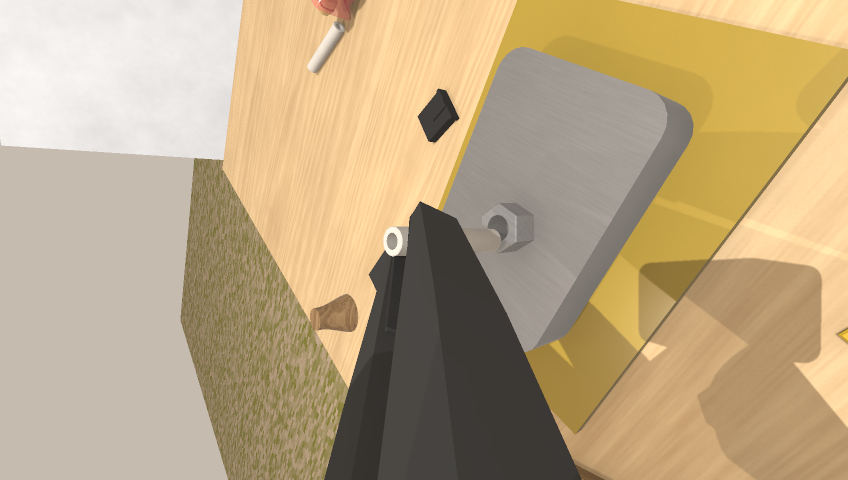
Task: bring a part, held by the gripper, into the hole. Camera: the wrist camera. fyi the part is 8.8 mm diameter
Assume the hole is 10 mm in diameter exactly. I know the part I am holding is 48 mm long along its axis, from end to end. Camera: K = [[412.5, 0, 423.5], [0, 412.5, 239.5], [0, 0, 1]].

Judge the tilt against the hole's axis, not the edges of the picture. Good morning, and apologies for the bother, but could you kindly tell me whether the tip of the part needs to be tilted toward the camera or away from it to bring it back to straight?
Toward
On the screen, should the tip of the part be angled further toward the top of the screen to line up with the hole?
Yes
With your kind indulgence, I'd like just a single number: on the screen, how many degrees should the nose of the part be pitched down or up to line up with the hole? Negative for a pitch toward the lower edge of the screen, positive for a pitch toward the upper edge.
+3°
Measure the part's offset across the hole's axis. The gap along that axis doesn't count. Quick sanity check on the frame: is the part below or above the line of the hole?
Below
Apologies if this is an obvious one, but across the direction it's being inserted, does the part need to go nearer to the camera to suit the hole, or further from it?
nearer
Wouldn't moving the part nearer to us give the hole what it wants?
Yes
